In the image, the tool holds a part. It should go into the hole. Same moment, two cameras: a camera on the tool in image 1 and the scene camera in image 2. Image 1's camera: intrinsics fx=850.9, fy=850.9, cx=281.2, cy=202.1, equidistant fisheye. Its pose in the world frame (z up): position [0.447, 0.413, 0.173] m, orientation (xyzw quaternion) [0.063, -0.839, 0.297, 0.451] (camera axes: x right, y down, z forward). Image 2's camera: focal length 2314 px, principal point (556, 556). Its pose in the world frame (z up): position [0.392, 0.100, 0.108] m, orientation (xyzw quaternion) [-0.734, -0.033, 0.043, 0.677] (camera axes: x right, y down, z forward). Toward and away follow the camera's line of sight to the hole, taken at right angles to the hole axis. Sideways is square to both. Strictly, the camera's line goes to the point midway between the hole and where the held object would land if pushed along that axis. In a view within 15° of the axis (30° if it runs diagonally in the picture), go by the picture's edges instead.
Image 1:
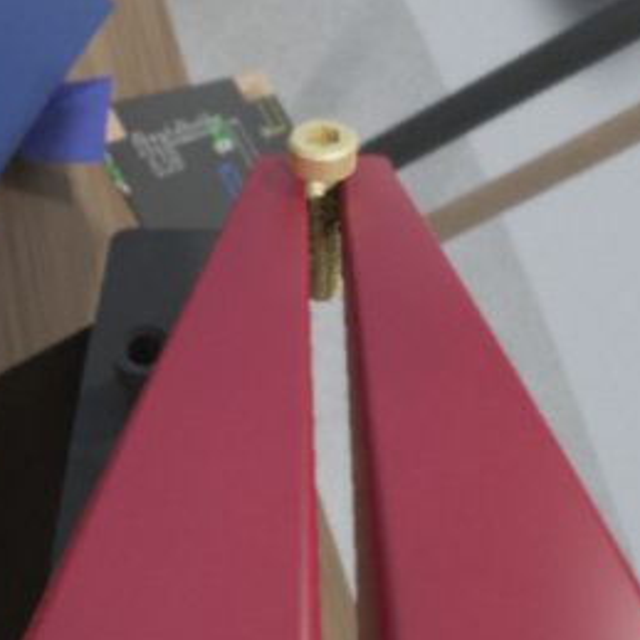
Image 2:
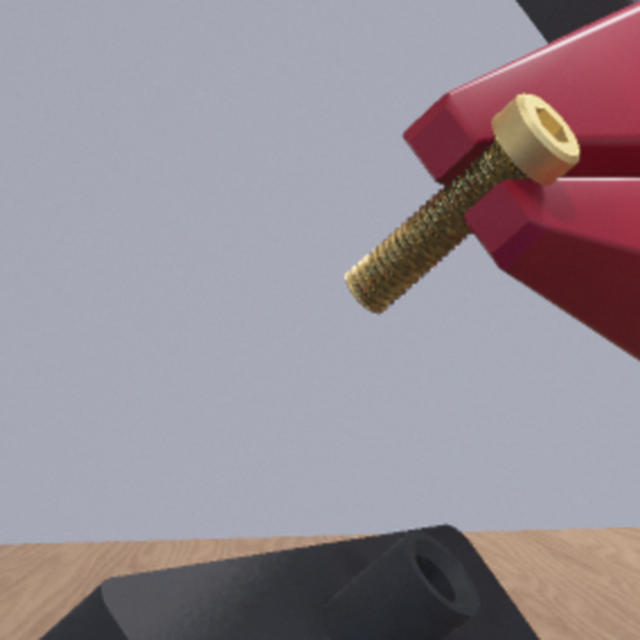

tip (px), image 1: (321, 289)
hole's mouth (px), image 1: (144, 345)
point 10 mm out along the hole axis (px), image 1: (136, 307)
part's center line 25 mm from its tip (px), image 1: (322, 159)
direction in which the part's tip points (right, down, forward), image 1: [0.03, 0.78, 0.63]
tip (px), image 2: (364, 294)
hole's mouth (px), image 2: (442, 572)
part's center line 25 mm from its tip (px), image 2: (525, 148)
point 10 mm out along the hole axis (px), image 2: (507, 518)
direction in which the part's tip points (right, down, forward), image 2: [-0.71, 0.56, 0.41]
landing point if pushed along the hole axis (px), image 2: (286, 364)
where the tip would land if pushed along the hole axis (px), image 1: (319, 338)

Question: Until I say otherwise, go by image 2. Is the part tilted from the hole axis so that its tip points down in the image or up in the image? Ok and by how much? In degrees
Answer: up, 1°

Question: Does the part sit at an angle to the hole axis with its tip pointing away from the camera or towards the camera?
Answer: away

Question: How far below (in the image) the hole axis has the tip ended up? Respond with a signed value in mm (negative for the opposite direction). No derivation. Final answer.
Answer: -28.7

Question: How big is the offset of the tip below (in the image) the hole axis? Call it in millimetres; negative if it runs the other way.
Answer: -28.7
